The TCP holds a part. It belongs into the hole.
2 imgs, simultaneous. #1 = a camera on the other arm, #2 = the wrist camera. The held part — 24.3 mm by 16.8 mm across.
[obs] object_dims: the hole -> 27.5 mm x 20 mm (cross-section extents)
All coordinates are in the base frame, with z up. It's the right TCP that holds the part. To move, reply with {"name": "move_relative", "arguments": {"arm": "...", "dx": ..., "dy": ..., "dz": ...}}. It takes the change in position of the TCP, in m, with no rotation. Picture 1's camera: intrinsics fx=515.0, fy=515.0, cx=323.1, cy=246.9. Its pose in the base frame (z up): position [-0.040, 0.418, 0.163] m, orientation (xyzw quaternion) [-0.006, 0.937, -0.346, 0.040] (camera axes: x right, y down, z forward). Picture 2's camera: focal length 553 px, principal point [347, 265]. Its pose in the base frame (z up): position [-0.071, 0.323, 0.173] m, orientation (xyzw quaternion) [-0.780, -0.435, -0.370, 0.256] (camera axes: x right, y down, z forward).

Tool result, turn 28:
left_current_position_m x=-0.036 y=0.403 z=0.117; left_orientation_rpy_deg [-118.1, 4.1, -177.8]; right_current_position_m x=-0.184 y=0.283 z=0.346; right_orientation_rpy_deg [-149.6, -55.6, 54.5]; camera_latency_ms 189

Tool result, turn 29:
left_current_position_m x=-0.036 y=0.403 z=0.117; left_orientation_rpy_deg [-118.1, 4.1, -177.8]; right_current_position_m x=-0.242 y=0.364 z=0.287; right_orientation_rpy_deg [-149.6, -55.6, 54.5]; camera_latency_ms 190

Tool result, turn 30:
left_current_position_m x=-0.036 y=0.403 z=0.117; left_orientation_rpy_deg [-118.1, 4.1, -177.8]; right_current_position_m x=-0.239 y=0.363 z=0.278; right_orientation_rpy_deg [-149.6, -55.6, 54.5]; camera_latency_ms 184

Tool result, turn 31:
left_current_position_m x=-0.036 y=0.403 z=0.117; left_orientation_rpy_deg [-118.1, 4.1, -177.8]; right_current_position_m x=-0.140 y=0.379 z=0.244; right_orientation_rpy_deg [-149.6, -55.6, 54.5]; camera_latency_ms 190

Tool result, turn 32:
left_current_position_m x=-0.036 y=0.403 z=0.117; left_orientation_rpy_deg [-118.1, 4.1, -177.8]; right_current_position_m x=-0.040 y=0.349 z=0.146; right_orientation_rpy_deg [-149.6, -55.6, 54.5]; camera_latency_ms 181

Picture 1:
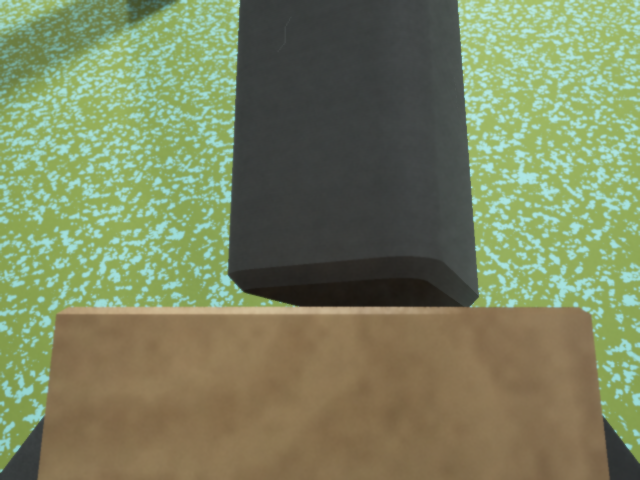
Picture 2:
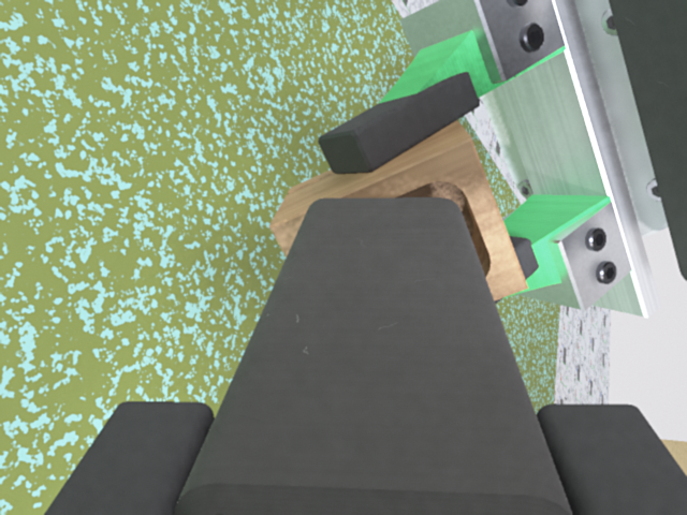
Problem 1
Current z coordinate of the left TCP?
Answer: 0.117
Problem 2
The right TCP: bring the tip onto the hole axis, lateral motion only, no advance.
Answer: {"name": "move_relative", "arguments": {"arm": "right", "dx": 0.004, "dy": 0.001, "dz": 0.001}}
